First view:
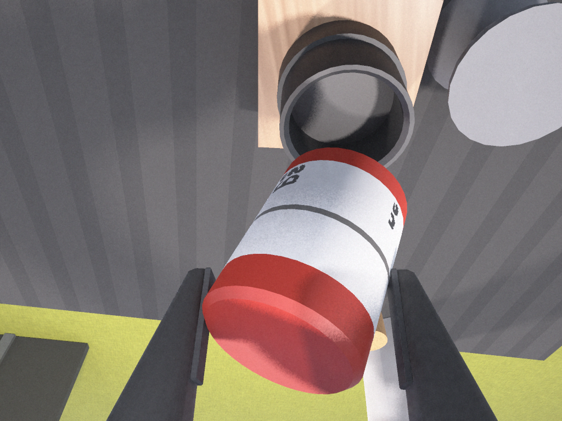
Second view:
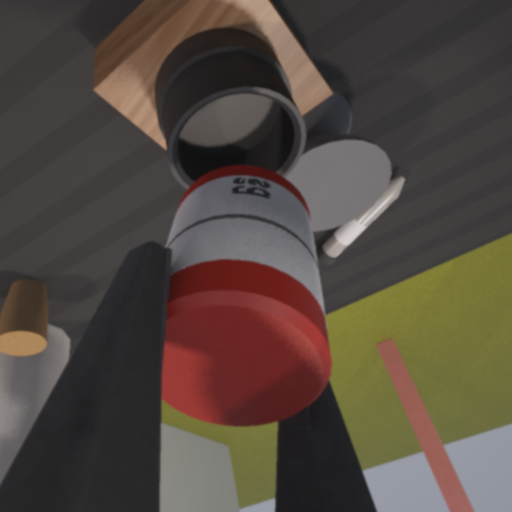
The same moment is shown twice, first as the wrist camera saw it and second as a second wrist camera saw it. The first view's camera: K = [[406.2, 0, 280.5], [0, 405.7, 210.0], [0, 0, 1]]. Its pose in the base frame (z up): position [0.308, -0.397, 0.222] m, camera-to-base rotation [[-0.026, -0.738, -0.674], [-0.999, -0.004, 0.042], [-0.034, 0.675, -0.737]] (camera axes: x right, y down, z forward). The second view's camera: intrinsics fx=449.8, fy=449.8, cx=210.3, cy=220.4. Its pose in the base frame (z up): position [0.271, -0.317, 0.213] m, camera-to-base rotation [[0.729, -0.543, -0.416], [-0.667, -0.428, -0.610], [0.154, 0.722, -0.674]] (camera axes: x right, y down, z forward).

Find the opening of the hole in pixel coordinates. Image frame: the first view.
[345, 129]

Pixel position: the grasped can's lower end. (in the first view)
[343, 197]

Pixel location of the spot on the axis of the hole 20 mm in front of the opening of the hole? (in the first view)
[350, 158]

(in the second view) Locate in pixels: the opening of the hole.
[237, 150]

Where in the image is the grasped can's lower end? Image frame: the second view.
[243, 222]

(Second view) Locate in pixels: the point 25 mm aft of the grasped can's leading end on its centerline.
[239, 271]

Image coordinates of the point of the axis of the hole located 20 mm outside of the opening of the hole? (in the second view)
[248, 185]

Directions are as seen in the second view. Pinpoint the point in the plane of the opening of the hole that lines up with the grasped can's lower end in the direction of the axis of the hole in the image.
[223, 151]

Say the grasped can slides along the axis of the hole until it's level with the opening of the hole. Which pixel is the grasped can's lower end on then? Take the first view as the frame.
[336, 138]

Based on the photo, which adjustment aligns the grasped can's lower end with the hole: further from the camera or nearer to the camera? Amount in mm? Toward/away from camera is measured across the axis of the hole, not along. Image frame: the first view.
3.3 mm nearer

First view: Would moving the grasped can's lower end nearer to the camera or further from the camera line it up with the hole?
nearer

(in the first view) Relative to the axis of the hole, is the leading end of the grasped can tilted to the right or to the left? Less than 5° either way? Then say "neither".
right

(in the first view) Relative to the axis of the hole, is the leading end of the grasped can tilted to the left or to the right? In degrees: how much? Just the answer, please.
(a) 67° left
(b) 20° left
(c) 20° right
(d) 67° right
c

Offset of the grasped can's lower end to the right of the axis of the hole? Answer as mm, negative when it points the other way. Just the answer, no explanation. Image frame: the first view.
-4.3
